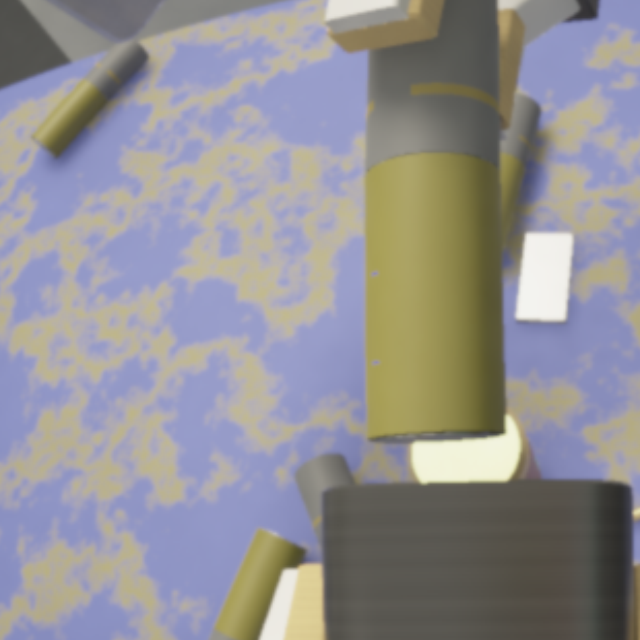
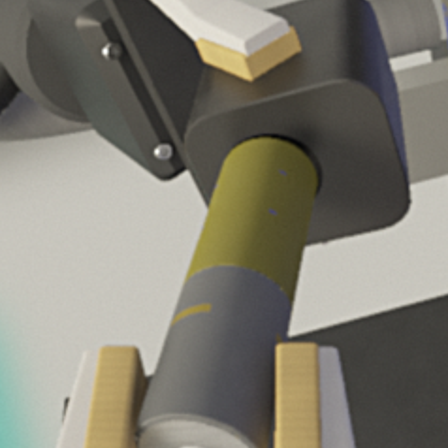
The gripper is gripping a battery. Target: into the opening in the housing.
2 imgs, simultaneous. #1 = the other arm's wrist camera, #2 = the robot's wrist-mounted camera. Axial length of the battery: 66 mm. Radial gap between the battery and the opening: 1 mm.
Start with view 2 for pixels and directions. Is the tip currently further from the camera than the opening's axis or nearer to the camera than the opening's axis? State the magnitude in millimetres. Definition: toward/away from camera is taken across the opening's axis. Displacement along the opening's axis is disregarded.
4.6 mm nearer
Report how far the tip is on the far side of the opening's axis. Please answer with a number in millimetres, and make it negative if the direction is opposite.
-4.6
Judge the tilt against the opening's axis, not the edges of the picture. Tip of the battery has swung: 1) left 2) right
2
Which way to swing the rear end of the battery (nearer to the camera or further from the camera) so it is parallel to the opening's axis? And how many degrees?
1° nearer
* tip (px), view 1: [437, 439]
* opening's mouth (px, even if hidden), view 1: [469, 491]
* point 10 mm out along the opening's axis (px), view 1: [469, 414]
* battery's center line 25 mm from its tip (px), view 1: [433, 252]
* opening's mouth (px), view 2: [272, 175]
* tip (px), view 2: [269, 177]
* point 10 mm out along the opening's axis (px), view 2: [269, 205]
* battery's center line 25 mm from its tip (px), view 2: [247, 262]
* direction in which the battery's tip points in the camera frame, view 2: [0.15, -0.74, 0.66]
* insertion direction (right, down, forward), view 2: [0.06, -0.74, 0.67]
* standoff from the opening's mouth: 7.1 mm
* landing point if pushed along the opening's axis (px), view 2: [272, 156]
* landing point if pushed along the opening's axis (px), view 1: [437, 493]
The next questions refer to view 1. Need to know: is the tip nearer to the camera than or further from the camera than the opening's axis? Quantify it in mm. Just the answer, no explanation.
2.0 mm further
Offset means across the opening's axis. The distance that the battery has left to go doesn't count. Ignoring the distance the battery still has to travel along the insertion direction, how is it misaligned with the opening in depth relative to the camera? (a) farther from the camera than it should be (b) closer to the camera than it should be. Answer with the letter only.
a
